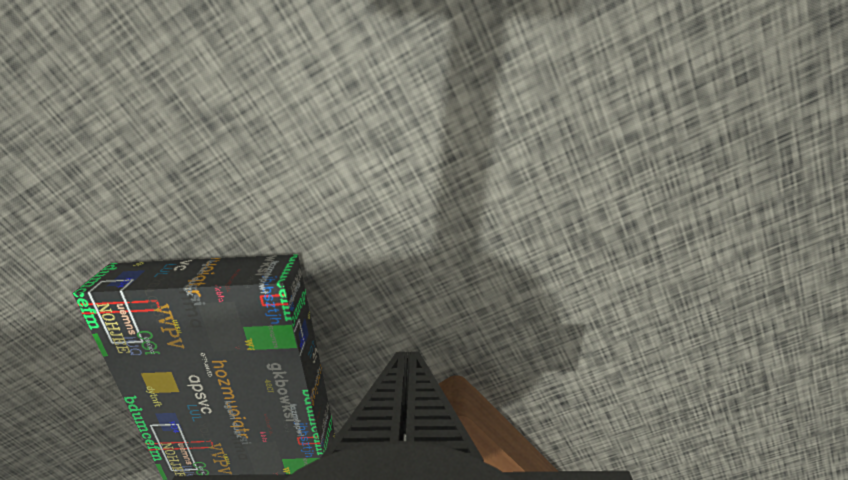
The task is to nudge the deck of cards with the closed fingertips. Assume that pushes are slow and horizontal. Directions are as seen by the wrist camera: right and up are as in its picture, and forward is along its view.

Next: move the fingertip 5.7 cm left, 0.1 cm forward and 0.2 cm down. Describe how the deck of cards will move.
It slides along with almost no turn.

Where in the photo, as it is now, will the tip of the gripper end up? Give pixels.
(249, 370)

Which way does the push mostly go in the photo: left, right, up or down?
left
